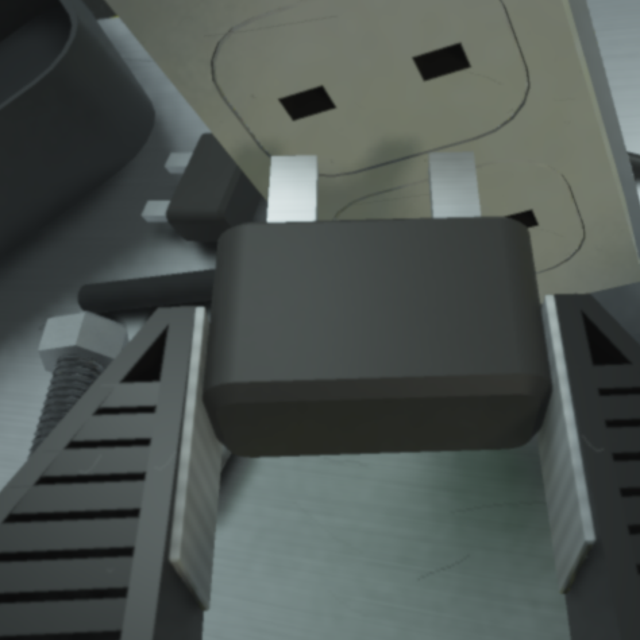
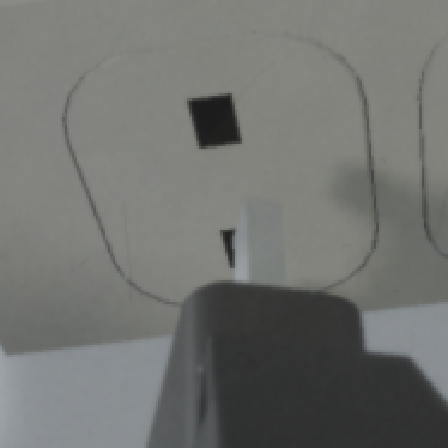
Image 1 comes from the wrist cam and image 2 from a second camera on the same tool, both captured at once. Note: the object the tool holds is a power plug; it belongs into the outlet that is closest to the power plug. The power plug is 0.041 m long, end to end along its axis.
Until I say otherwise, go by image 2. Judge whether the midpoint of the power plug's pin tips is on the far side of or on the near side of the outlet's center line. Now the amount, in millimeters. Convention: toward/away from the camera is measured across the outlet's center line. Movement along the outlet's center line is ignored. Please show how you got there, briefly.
Image 2: leading end at (237, 281), outlet at (230, 188)
Image 1: leading end at (373, 161), outlet at (373, 83)
Let g be the gap along the axis, d the offset away from image 2's camera, and s the offset to the right in image 2
s ≈ 0.5 mm
In image 2 it looks 10.9 mm out along the axis: 0.69 g + 0.72 d = 10.9
In image 1 it looks -0.3 mm across the axis (right is positive): -0.98 d + 0.22 s = -0.3
Solving: g = 15.4 mm, d = 0.4 mm
Final answer: 0.4 mm to the far side
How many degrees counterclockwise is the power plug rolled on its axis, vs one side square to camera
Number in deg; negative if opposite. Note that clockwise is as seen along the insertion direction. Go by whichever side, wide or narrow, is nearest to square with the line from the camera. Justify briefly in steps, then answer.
Across its leading end, its midline runs from (220, 279) to (253, 283)
Square to the camera, that would run from (220, 281) to (254, 281)
So it's rolled about 13° clockwise
Final answer: -13
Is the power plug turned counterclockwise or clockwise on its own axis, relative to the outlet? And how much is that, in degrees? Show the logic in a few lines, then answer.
Across its leading end, its midline runs from (220, 279) to (253, 283)
Matched to the outlet, that would run from (220, 283) to (253, 279)
So it's rolled about 21° clockwise
Final answer: 21° clockwise
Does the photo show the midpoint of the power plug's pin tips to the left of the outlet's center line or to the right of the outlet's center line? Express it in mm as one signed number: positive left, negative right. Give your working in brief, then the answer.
Leading end at (237, 281), outlet at (230, 188)
Gap along the axis ≈ 15.3 mm
Pushed straight in, it lands at (234, 190)
Its miss has a component of 3.6 px right
Scale that way ≈ 7.88 px/mm
Offset = 3.6 / 7.88 = 0.5 mm
Final answer: -0.5
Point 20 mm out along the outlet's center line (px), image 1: (375, 183)
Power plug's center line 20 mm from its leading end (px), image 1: (376, 276)
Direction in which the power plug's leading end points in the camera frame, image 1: [-0.04, -0.81, 0.59]
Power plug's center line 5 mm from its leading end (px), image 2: (238, 313)
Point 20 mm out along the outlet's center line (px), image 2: (234, 310)
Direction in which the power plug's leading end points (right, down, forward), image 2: [-0.05, -0.81, 0.59]
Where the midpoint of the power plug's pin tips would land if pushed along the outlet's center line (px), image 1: (371, 85)
